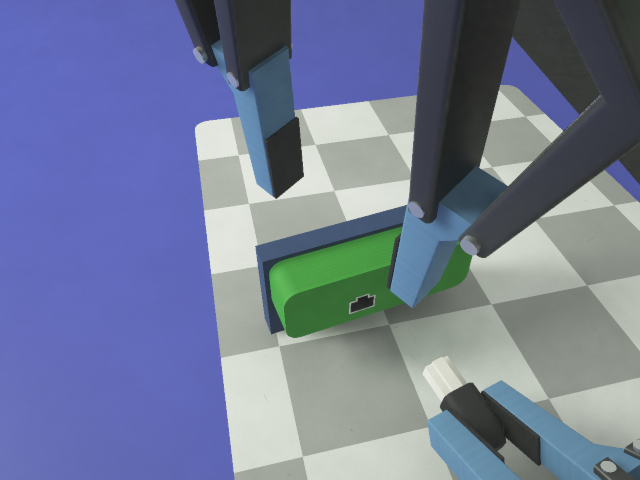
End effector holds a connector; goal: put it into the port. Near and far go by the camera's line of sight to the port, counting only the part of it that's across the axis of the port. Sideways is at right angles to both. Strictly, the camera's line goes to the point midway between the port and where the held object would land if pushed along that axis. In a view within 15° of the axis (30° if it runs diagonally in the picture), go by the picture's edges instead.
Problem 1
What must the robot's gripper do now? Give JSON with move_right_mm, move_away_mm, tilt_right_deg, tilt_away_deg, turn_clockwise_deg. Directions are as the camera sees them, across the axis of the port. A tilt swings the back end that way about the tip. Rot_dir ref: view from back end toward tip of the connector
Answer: {"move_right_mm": -13.6, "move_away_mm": -6.4, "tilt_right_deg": -3, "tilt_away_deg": -9, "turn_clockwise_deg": 1}
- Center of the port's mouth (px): (362, 304)
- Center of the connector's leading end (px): (434, 364)
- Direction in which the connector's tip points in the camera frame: [-0.46, -0.70, 0.55]
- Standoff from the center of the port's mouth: 42.0 mm
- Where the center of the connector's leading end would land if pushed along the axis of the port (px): (390, 296)
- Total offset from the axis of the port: 15.1 mm
